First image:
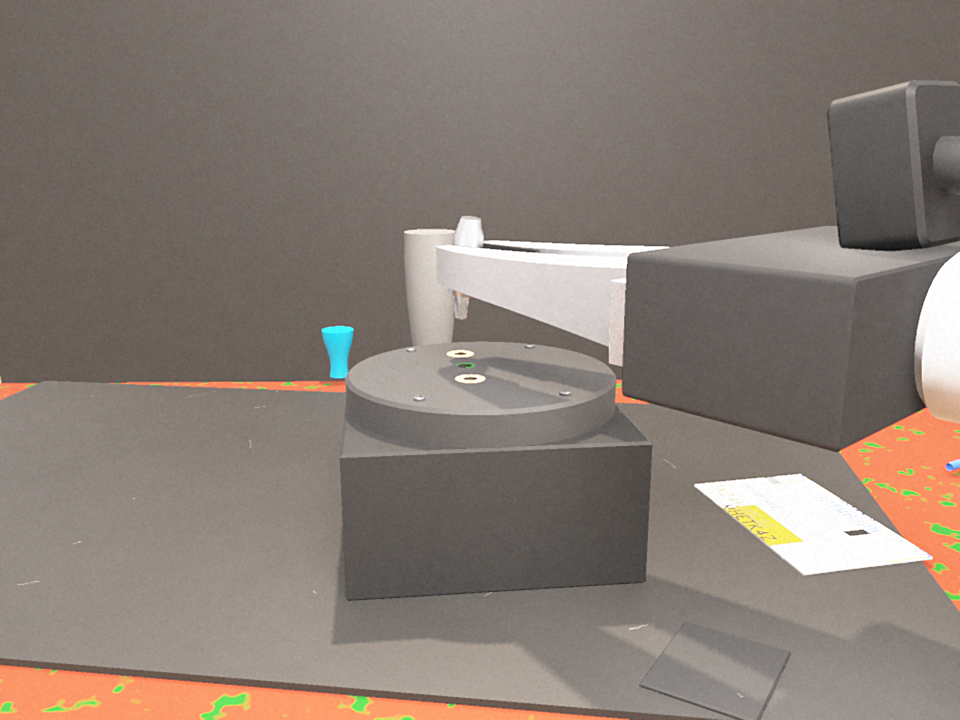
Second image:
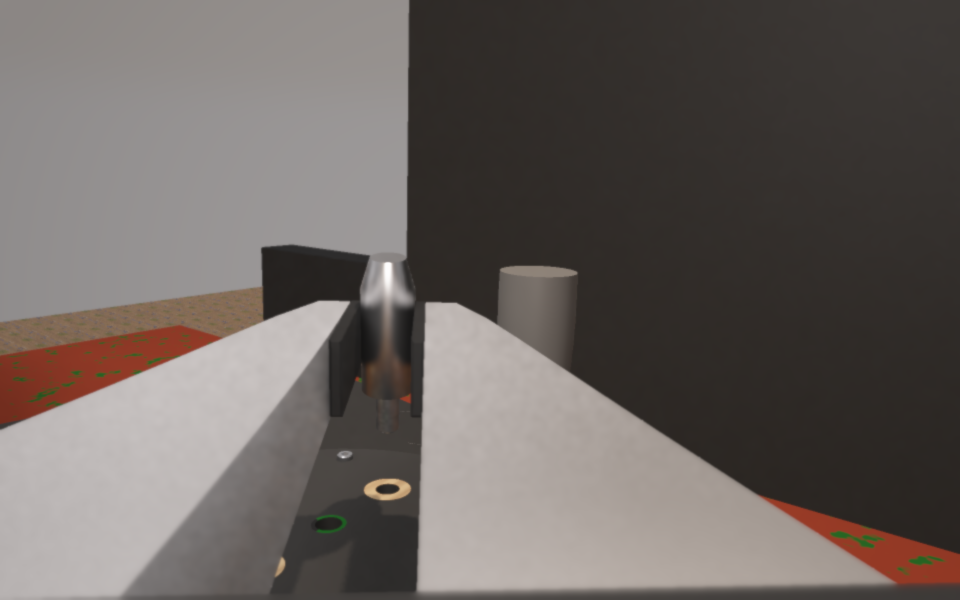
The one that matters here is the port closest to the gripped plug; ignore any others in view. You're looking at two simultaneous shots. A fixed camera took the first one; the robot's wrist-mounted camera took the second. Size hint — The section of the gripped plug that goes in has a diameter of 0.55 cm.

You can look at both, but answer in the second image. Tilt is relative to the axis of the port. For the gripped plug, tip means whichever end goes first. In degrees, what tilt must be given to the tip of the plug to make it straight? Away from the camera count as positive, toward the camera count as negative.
-9°

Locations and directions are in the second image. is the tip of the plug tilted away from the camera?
yes
